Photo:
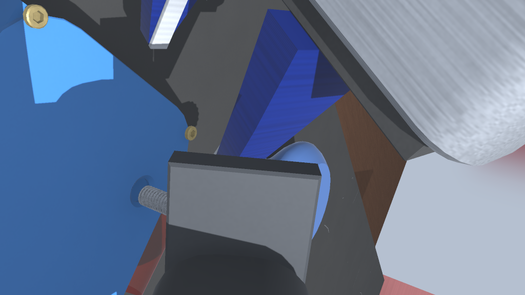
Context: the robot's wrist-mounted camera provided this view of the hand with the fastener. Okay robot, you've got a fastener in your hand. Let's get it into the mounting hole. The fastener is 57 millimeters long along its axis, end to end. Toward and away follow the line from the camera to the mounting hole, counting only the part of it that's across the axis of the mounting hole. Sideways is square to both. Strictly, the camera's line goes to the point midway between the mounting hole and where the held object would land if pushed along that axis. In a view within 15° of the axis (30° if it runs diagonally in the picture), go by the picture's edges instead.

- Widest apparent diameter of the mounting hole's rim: 25 px
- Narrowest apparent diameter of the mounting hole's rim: 16 px
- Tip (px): (145, 195)
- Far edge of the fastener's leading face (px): (151, 197)
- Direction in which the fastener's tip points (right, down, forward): [-0.85, -0.25, 0.46]
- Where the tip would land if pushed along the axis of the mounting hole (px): (143, 194)
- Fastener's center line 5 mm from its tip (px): (155, 199)
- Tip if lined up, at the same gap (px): (145, 192)
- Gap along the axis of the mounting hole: 1 mm
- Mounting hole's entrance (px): (142, 191)
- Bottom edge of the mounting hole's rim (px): (137, 202)
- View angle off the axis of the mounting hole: 50 degrees
